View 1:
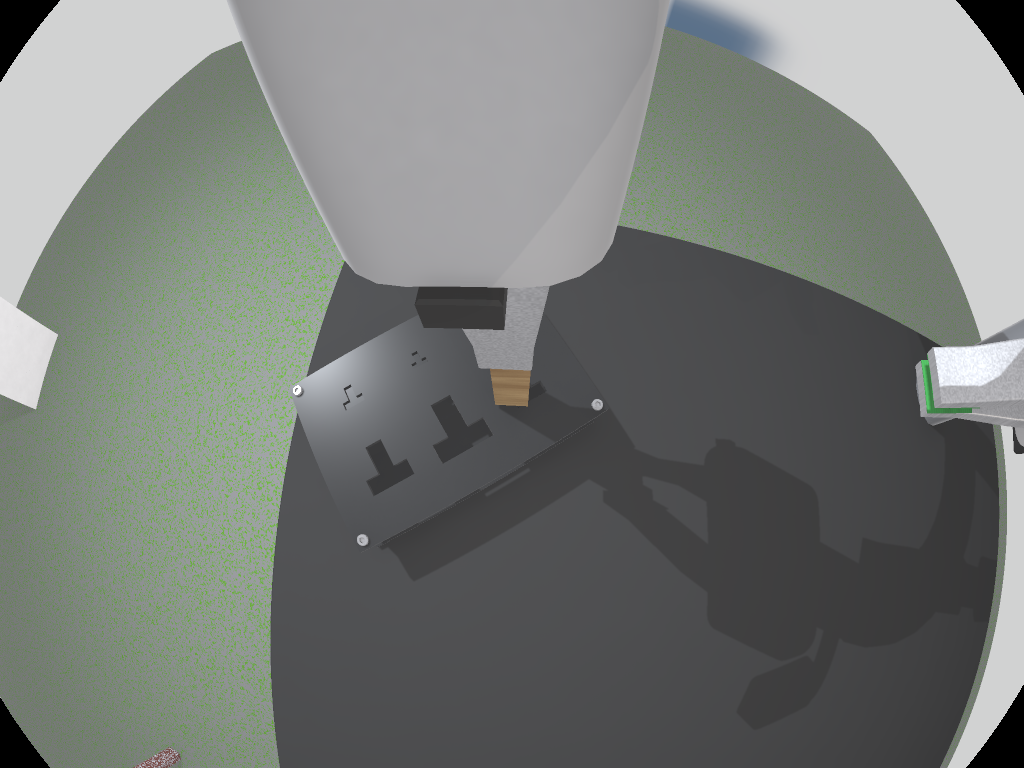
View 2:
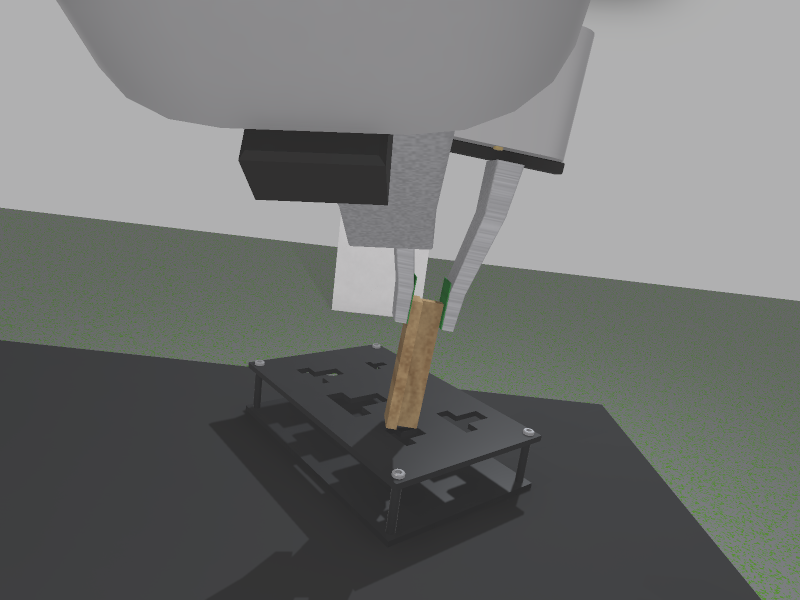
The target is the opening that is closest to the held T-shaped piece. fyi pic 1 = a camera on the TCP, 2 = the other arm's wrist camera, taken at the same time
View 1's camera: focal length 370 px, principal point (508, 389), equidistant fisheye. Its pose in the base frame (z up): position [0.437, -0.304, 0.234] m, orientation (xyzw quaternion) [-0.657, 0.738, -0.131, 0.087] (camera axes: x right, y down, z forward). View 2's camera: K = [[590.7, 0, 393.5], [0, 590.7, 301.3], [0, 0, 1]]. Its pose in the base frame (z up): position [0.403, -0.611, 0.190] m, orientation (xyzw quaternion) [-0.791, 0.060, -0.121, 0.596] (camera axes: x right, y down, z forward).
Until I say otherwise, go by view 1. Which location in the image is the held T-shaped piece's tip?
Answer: (512, 390)

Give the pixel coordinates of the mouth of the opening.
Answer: (523, 385)

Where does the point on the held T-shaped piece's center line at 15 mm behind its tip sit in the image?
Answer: (512, 379)

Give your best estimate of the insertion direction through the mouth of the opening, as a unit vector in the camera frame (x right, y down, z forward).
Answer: [-0.04, 0.31, 0.95]

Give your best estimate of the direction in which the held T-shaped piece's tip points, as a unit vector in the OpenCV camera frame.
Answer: [0.02, 0.39, 0.92]

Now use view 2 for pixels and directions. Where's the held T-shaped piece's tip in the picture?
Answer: (400, 423)

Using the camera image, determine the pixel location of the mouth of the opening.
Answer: (409, 434)

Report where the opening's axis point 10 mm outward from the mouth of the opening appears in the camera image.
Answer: (411, 417)

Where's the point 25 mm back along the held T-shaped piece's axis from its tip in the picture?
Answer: (409, 382)

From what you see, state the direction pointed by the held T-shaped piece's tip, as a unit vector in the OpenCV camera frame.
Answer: [-0.20, 0.96, 0.18]

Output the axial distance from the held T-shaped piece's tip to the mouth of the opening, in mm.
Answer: 3

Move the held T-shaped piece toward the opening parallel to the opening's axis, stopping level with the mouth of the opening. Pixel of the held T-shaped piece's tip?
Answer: (400, 428)

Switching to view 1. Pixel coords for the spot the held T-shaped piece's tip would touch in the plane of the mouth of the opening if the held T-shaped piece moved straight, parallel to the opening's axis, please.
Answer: (512, 391)

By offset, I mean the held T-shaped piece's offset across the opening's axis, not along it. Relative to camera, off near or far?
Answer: Near

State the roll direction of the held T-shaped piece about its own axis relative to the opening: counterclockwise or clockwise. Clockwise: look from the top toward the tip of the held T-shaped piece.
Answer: clockwise

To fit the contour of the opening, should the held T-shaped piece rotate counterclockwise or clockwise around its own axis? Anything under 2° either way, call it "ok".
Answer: counterclockwise

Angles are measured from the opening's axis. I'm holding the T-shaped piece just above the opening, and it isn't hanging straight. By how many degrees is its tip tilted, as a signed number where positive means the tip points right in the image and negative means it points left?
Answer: 4.6°

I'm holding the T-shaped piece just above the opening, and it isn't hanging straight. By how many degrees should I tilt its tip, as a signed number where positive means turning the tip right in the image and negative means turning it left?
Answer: -4.6°

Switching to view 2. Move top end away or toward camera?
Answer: toward

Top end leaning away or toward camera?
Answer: away
